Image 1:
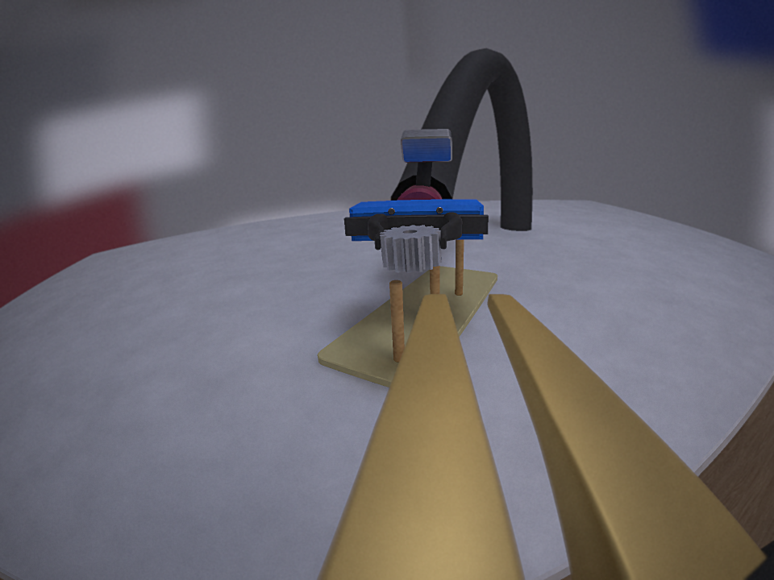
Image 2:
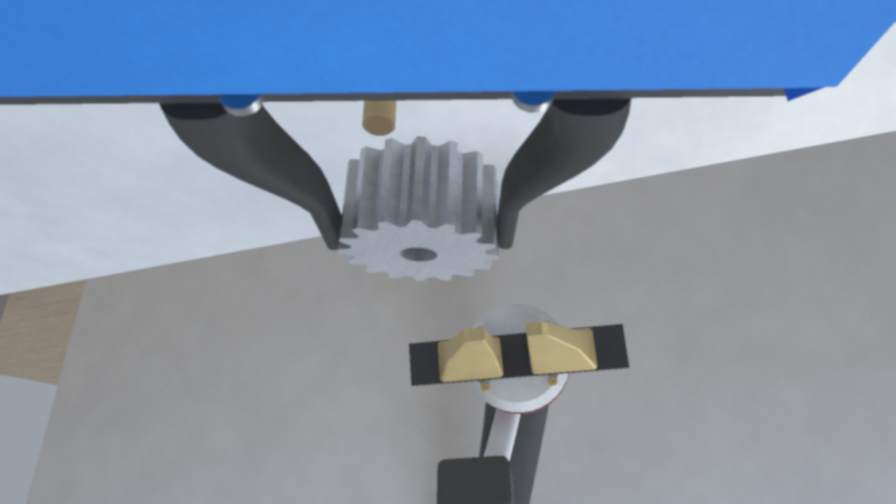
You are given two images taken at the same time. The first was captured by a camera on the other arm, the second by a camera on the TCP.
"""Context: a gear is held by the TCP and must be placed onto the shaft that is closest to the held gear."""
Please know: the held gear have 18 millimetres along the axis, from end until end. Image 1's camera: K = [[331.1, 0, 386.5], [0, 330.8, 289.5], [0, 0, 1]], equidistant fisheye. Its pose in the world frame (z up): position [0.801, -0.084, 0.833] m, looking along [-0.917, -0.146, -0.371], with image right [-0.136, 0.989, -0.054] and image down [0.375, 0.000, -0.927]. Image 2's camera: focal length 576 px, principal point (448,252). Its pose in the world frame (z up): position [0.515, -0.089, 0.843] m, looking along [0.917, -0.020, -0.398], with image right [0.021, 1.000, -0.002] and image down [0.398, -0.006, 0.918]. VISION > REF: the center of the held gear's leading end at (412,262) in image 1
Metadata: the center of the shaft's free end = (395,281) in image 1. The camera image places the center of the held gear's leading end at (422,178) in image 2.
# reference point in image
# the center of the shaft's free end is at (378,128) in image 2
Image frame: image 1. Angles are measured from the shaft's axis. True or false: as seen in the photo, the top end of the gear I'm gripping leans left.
True
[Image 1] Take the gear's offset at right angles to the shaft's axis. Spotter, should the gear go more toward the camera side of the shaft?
No
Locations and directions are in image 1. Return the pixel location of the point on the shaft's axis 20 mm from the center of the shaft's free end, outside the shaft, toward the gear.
(394,248)
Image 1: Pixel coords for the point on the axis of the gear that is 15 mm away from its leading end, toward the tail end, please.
(410,236)
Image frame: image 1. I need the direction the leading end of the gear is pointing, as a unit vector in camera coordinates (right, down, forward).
[0.09, 0.92, 0.39]
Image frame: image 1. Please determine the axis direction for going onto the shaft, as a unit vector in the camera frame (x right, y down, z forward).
[0.05, 0.93, 0.37]
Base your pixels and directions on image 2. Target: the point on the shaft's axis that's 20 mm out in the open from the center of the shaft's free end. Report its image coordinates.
(373,207)
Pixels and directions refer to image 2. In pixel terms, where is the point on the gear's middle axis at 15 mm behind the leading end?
(419,241)
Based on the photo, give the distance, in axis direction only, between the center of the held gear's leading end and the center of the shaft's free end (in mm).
12.1 mm
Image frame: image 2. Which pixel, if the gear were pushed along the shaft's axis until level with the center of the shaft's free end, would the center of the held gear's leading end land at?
(423,132)
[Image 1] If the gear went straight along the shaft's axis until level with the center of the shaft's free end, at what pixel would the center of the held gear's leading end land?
(412,282)
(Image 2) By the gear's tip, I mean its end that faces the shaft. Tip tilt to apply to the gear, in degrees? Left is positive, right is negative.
+1.6°
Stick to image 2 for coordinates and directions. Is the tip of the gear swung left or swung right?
It's swung right.
